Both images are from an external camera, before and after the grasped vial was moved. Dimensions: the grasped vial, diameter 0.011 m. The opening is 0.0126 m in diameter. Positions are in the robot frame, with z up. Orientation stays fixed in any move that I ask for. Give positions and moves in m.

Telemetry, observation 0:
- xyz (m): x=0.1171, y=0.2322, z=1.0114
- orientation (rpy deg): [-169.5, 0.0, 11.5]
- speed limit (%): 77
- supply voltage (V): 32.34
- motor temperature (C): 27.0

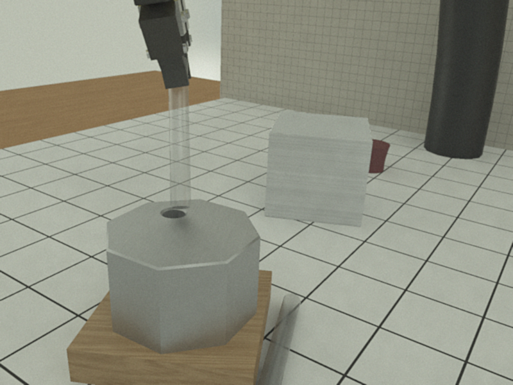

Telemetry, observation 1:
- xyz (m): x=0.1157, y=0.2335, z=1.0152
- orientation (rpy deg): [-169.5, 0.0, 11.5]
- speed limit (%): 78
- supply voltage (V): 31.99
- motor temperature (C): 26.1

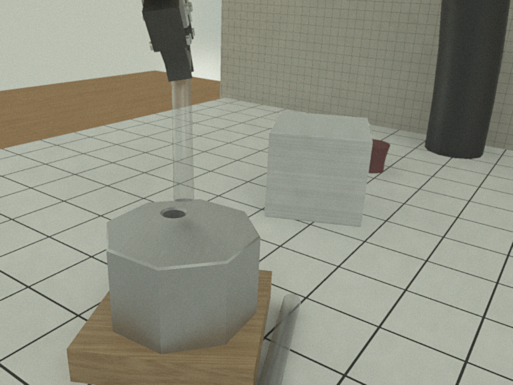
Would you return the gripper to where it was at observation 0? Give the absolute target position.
x=0.1171, y=0.2322, z=1.0114
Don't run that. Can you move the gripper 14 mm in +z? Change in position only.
x=0.0000, y=0.0000, z=0.0140
